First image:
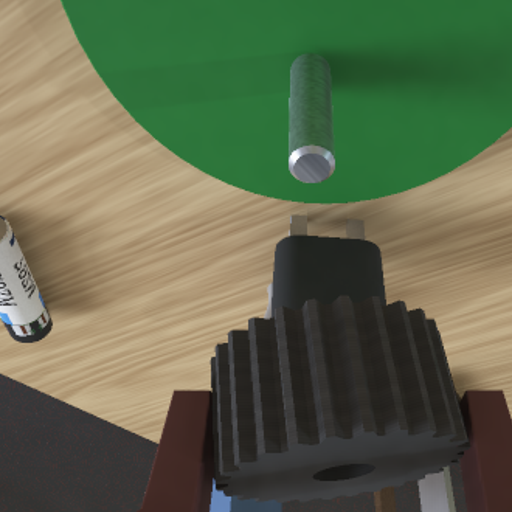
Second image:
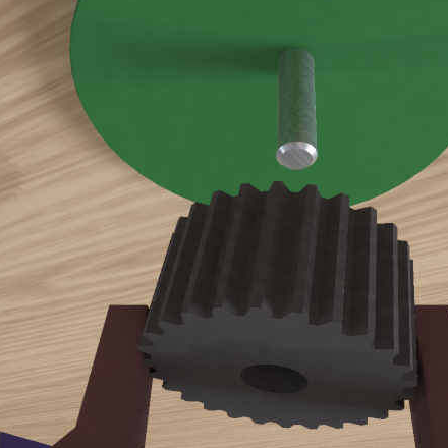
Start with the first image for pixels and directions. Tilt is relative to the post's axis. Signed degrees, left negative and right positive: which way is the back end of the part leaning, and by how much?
+6°
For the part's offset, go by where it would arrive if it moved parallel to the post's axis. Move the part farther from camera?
No
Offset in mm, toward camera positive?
-14.9 mm
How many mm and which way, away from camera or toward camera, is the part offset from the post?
14.9 mm away from the camera.
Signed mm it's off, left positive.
-2.2 mm
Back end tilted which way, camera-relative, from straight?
Away from the camera.
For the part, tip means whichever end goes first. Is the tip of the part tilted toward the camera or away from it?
toward
